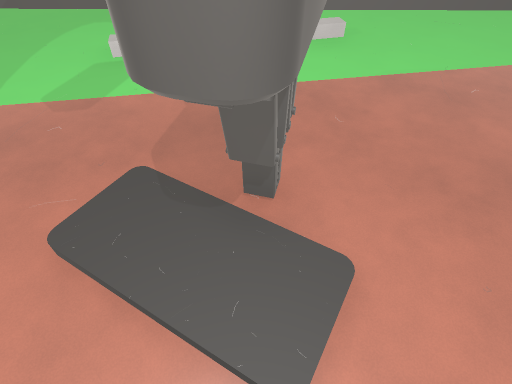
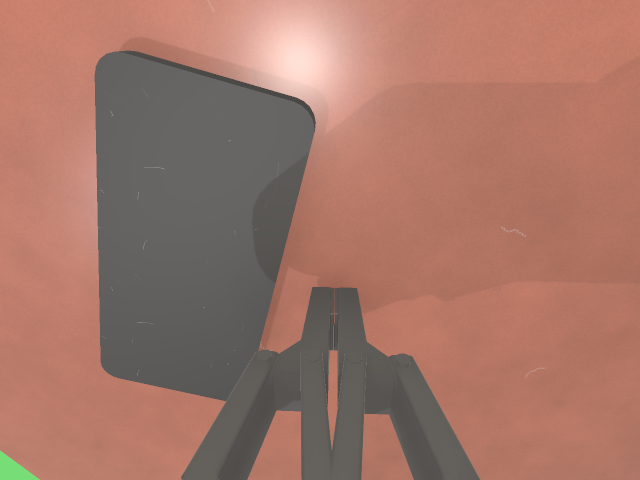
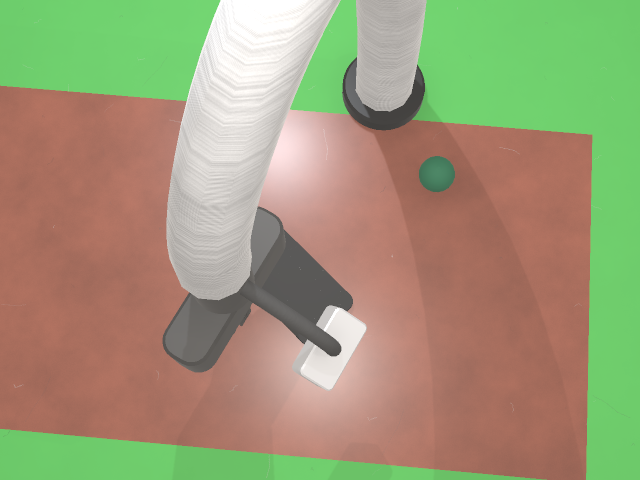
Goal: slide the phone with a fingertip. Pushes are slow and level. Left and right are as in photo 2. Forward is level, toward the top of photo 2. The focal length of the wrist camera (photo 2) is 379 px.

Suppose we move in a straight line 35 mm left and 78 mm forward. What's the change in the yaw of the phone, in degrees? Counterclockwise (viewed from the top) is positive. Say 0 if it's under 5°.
22
